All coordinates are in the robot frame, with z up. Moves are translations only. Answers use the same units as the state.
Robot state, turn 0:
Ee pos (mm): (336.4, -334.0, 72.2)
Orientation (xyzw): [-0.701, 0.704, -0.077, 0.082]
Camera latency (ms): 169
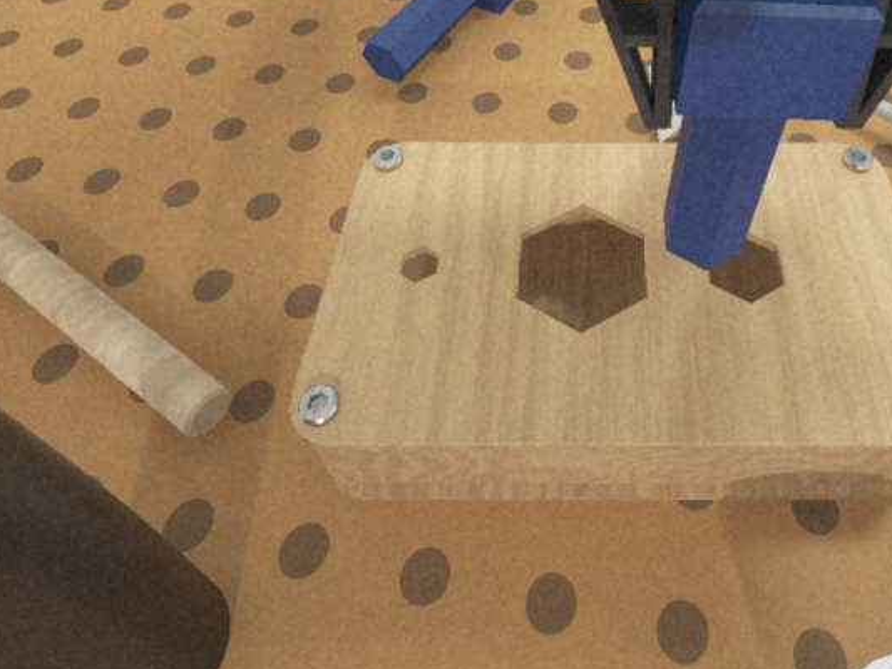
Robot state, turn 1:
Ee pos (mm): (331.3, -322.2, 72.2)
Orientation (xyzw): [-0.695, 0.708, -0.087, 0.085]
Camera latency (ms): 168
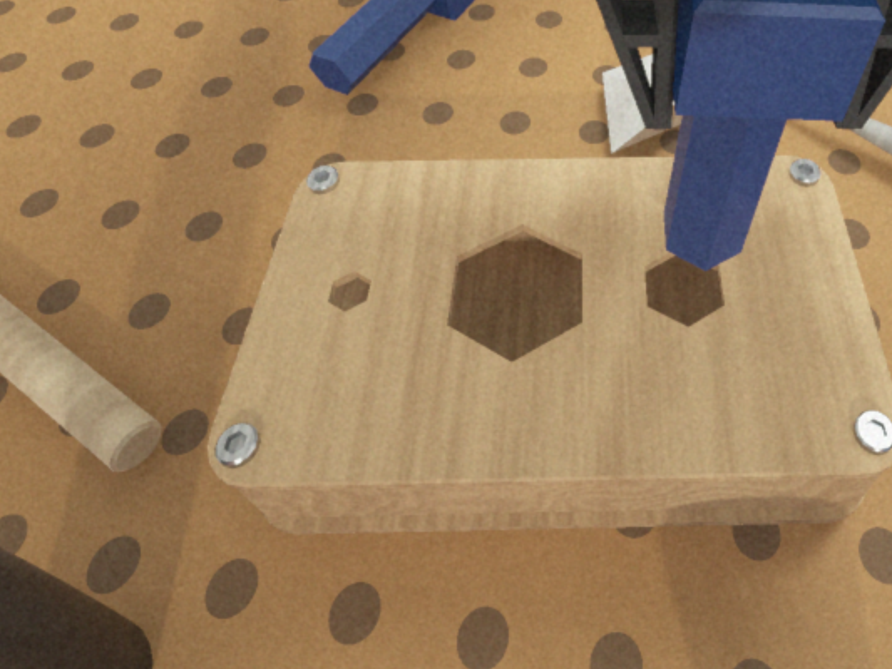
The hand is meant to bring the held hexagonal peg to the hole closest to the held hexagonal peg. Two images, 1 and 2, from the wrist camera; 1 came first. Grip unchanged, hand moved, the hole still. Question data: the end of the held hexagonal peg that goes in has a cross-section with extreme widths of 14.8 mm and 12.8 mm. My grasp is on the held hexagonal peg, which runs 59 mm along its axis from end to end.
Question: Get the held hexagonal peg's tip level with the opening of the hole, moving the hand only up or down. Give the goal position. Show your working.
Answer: Now at (331.3, -322.2, 72.2)
Move by (0.0, 0.0, -11.0)
x: 331.3 + 0.0 = 331.3
y: -322.2 + 0.0 = -322.2
z: 72.2 - 11.0 = 61.2
Answer: (331.3, -322.2, 61.2)

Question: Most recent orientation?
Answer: [-0.695, 0.708, -0.087, 0.085]

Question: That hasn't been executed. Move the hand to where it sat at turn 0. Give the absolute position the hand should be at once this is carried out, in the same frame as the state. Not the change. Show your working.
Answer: Now at (331.3, -322.2, 72.2)
Move by (5.1, -11.8, 0.0)
x: 331.3 + 5.1 = 336.4
y: -322.2 - 11.8 = -334.0
z: 72.2 + 0.0 = 72.2
Answer: (336.4, -334.0, 72.2)
